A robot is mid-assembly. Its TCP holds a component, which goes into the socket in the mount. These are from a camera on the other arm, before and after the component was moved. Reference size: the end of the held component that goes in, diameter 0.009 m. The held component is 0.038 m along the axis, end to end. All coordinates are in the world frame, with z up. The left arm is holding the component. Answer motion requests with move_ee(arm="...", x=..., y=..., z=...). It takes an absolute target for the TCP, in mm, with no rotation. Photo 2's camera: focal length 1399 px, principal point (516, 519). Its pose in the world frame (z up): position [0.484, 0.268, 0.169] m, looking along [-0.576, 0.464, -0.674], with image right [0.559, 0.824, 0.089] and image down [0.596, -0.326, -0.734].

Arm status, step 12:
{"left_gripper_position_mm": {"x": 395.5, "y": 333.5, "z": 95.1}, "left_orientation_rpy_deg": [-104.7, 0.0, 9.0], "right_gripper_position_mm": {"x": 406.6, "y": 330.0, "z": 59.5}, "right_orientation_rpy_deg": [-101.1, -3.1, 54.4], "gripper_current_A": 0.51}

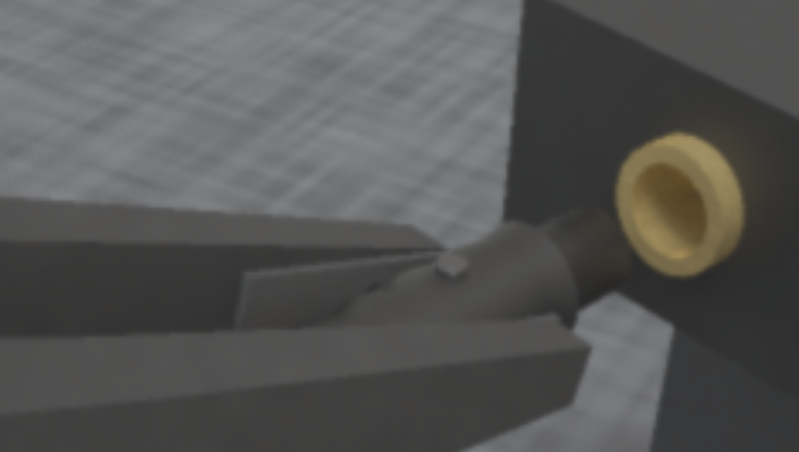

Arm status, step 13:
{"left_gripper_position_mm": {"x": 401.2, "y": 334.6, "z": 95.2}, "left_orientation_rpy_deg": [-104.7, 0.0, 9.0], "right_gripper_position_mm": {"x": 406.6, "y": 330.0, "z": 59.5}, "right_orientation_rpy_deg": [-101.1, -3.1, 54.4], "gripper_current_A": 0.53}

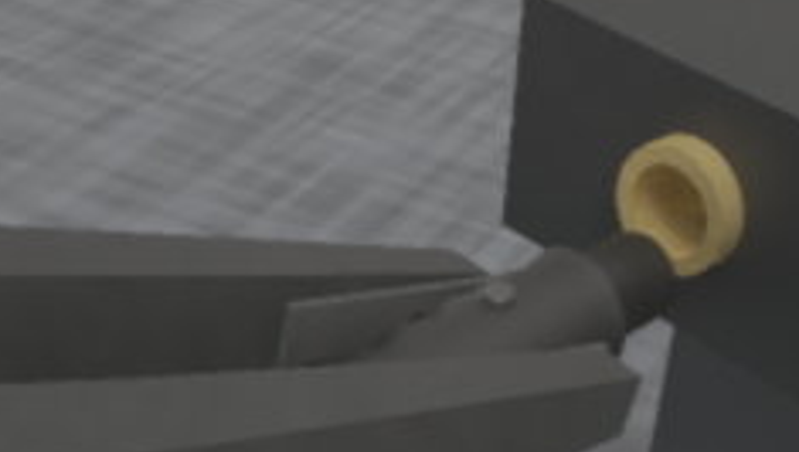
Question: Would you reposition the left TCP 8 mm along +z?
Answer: move_ee(arm="left", x=401.2, y=334.6, z=103.2)
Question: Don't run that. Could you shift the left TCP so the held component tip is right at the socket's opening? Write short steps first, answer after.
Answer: Now at {"x": 401.2, "y": 334.6, "z": 95.2}
Move by {"x": -2.2, "y": 3.9, "z": 4.6}
x: 401.2 - 2.2 = 399.0
y: 334.6 + 3.9 = 338.5
z: 95.2 + 4.6 = 99.8
Answer: move_ee(arm="left", x=399.0, y=338.5, z=99.8)
